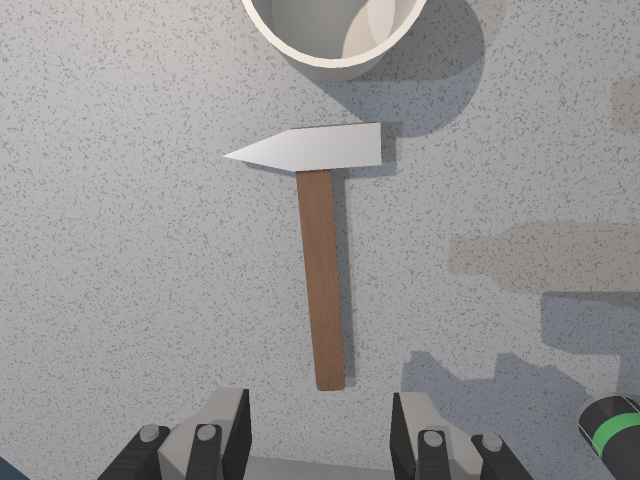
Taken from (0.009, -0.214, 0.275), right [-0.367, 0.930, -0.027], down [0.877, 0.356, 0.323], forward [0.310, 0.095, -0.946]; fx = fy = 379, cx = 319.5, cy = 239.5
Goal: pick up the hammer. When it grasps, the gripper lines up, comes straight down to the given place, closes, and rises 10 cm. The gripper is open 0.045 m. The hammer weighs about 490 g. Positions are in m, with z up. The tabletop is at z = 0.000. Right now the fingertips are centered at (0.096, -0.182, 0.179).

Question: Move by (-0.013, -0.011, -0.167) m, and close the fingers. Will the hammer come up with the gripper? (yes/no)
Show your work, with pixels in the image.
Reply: Open fingertips: (287, 222) and (349, 223)
Their height above the table: 0.012 m
Way in: clear.
The fingers overlap it by 0.008 m from their tips.
Width at the pads: 0.025 m
Once gripped, the pads press on it head-on.
Weight: about 490 g
Center of mass: (317, 163), 0.043 m horizontally from the middle of where it's gripped
The pads can hold that.
Answer: yes

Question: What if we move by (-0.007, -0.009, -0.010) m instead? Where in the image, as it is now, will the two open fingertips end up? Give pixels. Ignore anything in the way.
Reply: (237, 369) and (371, 372)

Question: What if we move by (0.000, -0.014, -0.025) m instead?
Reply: (228, 353) and (346, 355)
